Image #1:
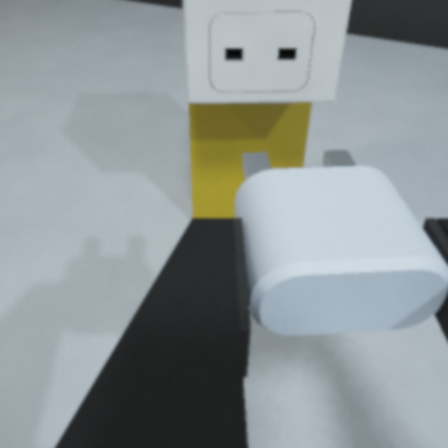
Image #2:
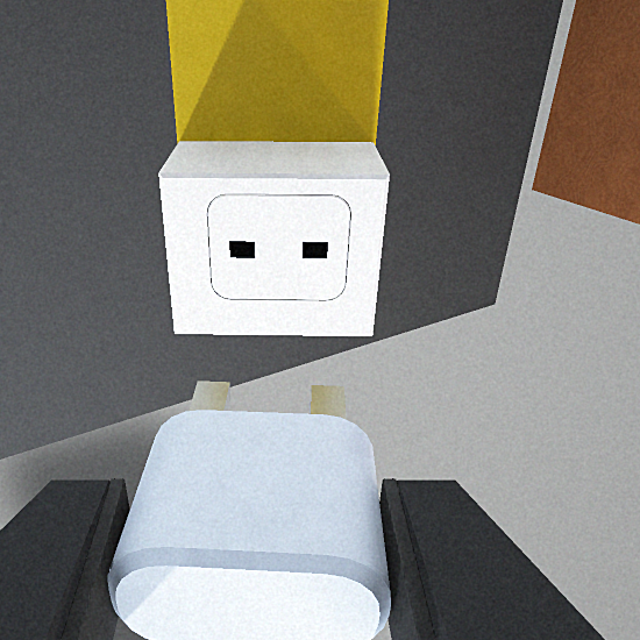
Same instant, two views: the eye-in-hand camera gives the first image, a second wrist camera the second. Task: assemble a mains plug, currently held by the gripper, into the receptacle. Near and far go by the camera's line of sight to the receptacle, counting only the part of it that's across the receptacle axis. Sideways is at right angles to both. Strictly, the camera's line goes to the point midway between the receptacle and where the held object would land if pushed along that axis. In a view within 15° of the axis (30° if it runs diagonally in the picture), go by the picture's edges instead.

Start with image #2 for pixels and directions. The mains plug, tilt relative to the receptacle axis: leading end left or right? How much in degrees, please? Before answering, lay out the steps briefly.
Leading end at (270, 390)
30 mm back along its center line: (258, 502)
If it were straight, that would be at (265, 503)
The difference has a component of 7.2 px left
At about 6.51 px/mm, that's 7.2 / 6.51 = 1.1 mm
Its back end leans asin(1.1 / 30) = 2° that way, so its leading end points right
So: Right, 2°
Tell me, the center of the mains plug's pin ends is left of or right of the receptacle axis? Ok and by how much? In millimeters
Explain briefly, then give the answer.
Leading end at (270, 390), receptacle at (278, 250)
Gap along the axis ≈ 76.0 mm
Pushed straight in, it lands at (276, 244)
Its miss has a component of 1.9 px left
Scale that way ≈ 3.32 px/mm
Offset = 1.9 / 3.32 = 0.6 mm
So: Left, 0.6 mm
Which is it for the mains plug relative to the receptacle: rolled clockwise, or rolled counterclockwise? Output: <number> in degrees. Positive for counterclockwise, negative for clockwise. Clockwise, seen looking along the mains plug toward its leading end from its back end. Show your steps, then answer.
Across its leading end, its midline runs from (198, 387) to (343, 393)
Matched to the receptacle, that would run from (198, 387) to (343, 393)
So it's rolled about 0°
So: 0
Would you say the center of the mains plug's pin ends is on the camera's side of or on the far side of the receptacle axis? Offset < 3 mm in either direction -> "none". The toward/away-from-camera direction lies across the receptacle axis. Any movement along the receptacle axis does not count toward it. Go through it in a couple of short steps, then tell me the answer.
Image #2: leading end at (270, 390), receptacle at (278, 250)
Image #1: leading end at (294, 156), receptacle at (260, 54)
Let g be the gap along the axis, d the offset away from image #2's camera, and s the offset to the right in image #2
s ≈ -0.6 mm
In image #2 it looks 27.0 mm out along the axis: 0.37 g + 0.93 d = 27.0
In image #1 it looks 28.6 mm out along the axis: 0.36 g - 0.86 d - 0.36 s = 28.6
Solving: g = 76.0 mm, d = -1.2 mm
So: none
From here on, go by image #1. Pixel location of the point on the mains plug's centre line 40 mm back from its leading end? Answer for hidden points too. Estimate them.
(338, 266)
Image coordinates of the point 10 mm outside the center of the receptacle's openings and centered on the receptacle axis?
(263, 63)
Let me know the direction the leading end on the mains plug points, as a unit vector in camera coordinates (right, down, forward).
[-0.06, -0.56, 0.83]
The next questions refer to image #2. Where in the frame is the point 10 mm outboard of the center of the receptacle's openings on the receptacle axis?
(278, 263)
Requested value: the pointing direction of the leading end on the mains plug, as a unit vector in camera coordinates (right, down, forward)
[0.06, -0.54, 0.84]
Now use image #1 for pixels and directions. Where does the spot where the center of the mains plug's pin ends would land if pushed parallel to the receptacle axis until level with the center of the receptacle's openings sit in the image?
(261, 58)
